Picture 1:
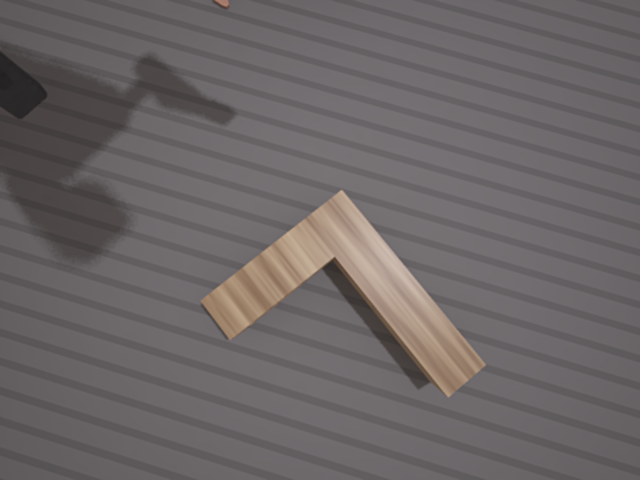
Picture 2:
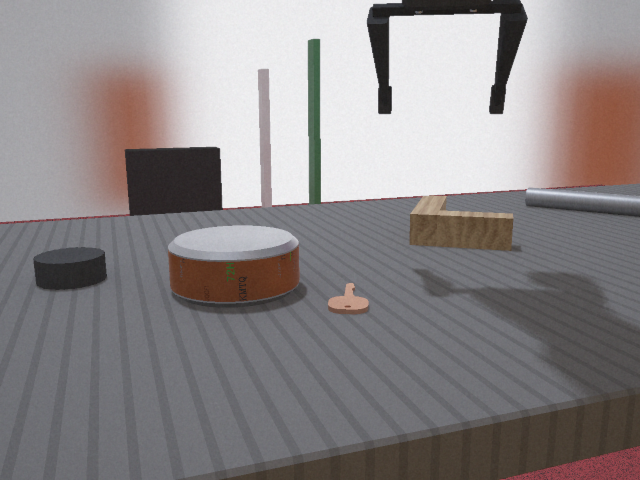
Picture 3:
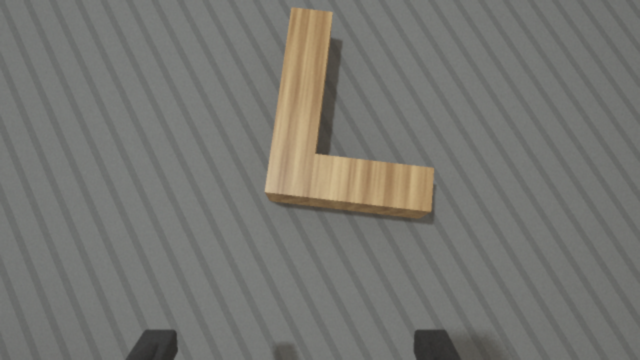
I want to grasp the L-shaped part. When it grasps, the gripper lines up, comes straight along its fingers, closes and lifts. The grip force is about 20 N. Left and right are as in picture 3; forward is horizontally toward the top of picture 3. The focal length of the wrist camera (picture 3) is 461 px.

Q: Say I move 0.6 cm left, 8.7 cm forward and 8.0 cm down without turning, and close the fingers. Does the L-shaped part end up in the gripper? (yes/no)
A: no
